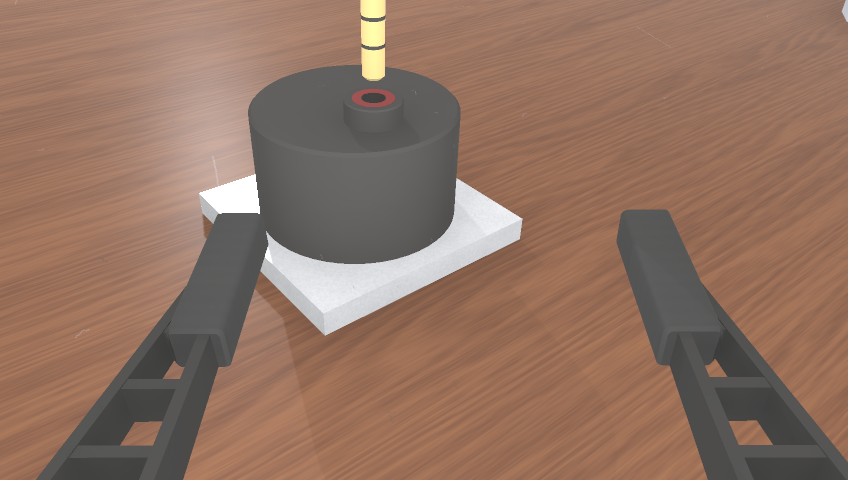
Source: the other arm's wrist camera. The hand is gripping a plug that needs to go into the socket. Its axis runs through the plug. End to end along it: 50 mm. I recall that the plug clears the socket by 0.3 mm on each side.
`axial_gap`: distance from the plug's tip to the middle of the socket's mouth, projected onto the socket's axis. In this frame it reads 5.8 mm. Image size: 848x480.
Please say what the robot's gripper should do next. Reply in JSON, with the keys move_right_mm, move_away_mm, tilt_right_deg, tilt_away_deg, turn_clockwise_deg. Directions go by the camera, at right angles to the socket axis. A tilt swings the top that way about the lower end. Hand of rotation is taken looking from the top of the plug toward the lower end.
{"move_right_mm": -0.1, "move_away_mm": -0.3, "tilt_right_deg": 0, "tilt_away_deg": 0, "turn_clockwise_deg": 0}
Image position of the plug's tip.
x=373, y=77
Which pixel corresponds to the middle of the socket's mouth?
x=373, y=97
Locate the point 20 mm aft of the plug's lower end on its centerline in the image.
x=372, y=4
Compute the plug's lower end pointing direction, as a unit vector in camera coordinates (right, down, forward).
[-0.03, 0.81, 0.58]
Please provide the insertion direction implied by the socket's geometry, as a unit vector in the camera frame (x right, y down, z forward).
[-0.03, 0.81, 0.58]
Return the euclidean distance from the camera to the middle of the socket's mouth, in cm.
20.2 cm
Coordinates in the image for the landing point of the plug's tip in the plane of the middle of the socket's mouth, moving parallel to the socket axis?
x=373, y=97
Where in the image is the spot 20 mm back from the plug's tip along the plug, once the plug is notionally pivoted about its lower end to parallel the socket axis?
x=372, y=4
